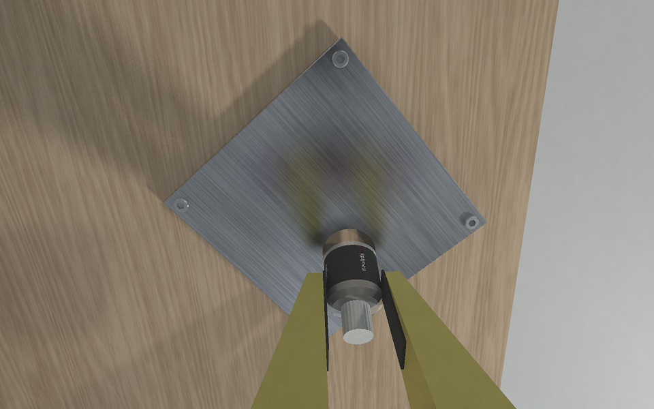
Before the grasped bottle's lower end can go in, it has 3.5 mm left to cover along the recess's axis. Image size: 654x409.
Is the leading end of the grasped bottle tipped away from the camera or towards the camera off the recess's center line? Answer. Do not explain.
Towards

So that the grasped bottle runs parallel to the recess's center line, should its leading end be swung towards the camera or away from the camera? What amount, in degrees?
Away, 21°

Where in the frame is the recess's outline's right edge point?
(375, 248)

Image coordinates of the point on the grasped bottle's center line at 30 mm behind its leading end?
(356, 315)

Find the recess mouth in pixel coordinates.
(349, 252)

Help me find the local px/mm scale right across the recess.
2.2

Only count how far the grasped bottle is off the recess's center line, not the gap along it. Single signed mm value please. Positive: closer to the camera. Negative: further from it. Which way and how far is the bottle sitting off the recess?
1

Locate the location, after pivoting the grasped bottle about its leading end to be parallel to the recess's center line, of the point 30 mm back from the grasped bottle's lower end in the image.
(356, 294)

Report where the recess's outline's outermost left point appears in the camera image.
(322, 257)

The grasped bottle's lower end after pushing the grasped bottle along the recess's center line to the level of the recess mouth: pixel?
(348, 251)

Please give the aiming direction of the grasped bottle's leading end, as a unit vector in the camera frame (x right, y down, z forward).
[-0.04, -0.68, 0.73]
